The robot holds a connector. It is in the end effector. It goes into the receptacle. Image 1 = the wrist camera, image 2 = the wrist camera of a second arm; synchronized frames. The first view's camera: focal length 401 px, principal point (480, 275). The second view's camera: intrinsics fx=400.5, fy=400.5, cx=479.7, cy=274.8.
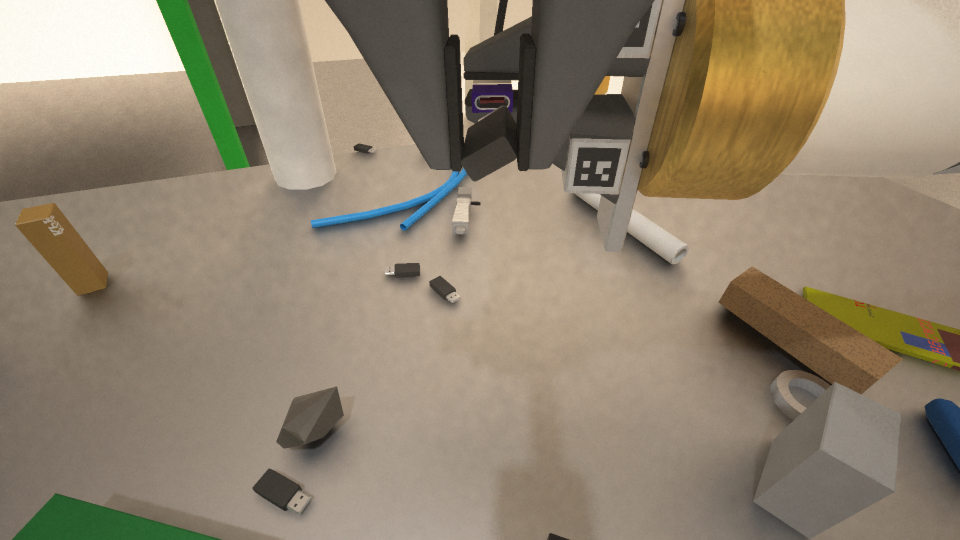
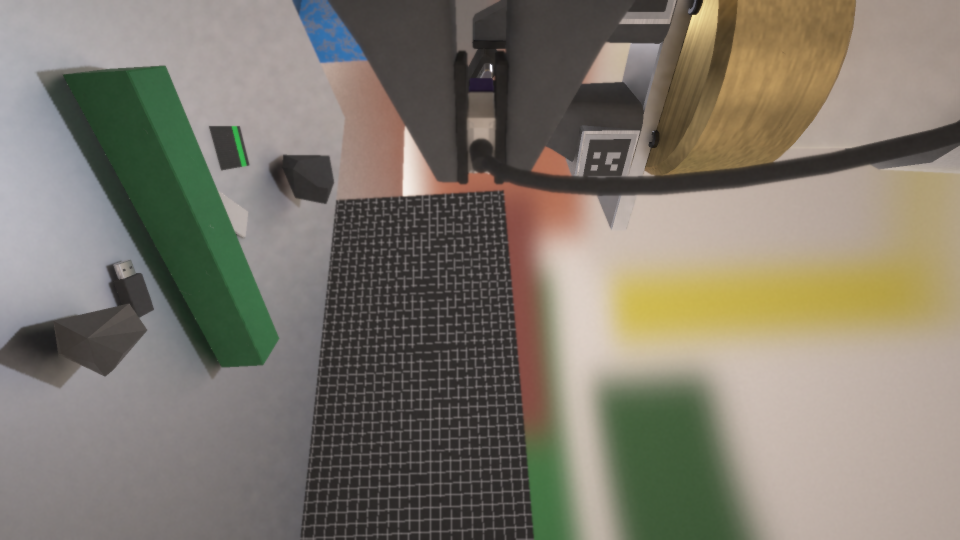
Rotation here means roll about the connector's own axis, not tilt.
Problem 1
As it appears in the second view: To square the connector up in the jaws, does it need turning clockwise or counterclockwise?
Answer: Counterclockwise

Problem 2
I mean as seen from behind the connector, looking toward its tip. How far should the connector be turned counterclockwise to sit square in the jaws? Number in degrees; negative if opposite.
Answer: -31

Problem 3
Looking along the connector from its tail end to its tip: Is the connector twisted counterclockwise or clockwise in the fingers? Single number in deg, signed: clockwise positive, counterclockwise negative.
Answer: -31

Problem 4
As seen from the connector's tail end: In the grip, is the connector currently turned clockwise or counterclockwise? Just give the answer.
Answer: Counterclockwise
